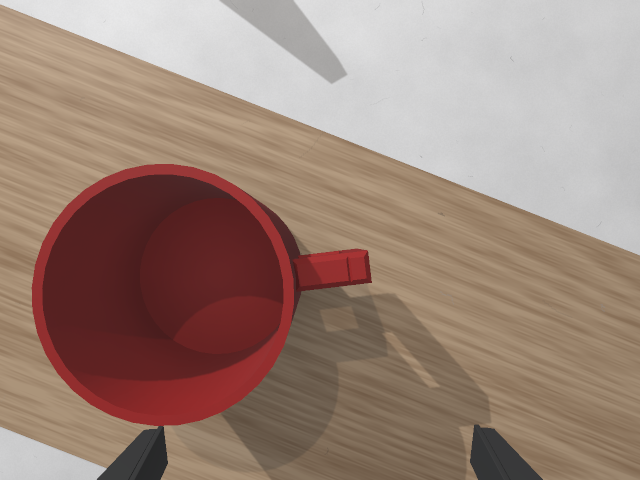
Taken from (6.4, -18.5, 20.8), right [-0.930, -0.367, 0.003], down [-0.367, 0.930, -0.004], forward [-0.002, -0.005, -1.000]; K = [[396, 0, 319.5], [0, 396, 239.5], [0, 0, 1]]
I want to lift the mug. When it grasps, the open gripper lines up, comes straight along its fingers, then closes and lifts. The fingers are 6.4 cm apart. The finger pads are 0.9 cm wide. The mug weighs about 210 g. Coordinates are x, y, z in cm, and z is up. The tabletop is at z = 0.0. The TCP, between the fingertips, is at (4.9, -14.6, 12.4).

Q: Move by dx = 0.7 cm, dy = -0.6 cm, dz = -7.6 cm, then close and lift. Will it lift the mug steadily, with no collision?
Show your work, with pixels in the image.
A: Open fingertips: (227, 326) and (386, 326)
Their height above the table: 4.8 cm
Way in: clear.
The fingers overlap it by 3.0 cm from their tips.
Width at the pads: 0.4 cm
Once gripped, the pads press on it head-on.
Weight: about 210 g
Center of mass: (215, 279)
The pads can hold that.
Answer: Yes.

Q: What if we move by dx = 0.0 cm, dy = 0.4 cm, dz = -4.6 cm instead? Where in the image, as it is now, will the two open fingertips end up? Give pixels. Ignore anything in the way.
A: (217, 382) and (412, 381)

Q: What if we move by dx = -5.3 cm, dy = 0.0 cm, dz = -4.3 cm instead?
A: (374, 437) and (576, 436)

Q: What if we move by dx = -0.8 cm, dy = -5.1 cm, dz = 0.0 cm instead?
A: (293, 232) and (597, 231)
